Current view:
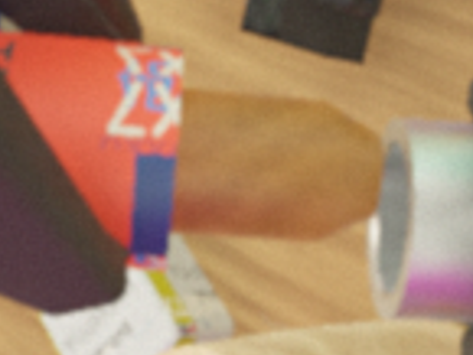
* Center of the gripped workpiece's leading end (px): (373, 176)
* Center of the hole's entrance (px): (389, 218)
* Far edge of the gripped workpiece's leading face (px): (365, 176)
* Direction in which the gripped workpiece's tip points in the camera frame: [0.98, 0.07, 0.17]
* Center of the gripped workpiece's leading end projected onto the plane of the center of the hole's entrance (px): (387, 176)
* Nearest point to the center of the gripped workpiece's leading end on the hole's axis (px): (375, 218)
